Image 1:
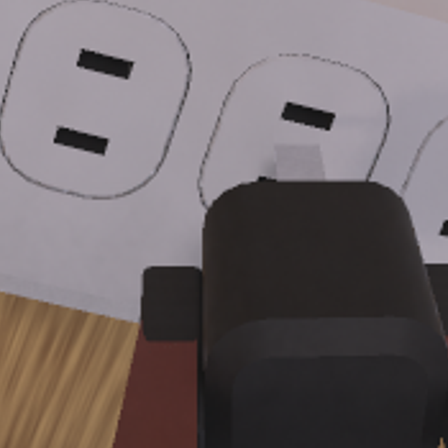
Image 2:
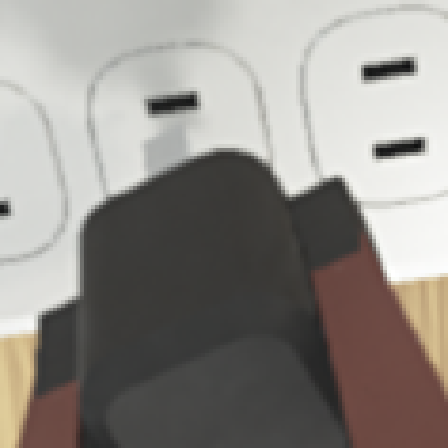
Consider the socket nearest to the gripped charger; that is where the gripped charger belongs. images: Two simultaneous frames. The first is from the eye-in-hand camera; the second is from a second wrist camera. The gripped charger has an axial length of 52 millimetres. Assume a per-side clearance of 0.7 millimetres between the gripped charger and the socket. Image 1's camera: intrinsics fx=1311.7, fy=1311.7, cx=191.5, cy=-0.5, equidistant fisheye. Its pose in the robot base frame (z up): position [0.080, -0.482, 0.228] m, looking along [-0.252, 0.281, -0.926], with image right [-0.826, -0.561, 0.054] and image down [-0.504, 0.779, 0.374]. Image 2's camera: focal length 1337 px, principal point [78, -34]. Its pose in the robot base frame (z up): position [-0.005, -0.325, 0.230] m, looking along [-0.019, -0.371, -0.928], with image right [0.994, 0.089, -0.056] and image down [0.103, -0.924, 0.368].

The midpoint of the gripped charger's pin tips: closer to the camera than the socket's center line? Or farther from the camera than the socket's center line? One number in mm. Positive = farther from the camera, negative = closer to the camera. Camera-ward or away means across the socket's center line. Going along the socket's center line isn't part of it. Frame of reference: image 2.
-0.8
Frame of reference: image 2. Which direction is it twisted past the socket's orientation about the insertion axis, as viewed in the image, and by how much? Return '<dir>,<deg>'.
counterclockwise,17
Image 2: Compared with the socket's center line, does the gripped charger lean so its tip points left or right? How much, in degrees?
left, 3 degrees
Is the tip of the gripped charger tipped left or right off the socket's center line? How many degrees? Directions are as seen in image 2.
left, 3 degrees
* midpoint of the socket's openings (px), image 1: [293, 153]
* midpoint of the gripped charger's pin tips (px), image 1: [294, 188]
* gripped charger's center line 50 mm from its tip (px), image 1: [326, 413]
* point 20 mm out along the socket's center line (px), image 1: [312, 225]
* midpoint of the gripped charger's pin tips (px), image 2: [187, 171]
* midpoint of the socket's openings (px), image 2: [180, 142]
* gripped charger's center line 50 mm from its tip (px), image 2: [224, 417]
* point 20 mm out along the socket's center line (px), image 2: [183, 218]
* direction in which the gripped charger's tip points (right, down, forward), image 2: [0.00, -0.36, 0.93]
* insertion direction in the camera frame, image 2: [0.06, -0.37, 0.93]
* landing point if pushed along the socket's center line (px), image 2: [185, 137]
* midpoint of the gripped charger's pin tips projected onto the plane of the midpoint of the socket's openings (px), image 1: [286, 156]
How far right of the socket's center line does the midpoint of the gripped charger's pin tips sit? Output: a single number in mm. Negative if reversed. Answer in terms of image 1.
-1.1
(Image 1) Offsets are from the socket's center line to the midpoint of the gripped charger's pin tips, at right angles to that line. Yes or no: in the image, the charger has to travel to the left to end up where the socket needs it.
No
